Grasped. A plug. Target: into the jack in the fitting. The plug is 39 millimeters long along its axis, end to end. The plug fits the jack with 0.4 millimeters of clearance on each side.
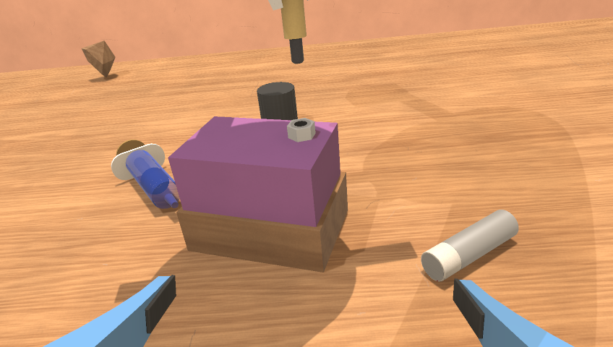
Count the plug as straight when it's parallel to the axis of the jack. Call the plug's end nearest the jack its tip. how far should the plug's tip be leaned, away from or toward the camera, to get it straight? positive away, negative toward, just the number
+4.3°
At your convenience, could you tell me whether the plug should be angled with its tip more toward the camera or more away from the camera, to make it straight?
Away
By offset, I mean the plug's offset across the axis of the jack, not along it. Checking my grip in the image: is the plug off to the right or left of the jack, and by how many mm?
Right, 2 mm
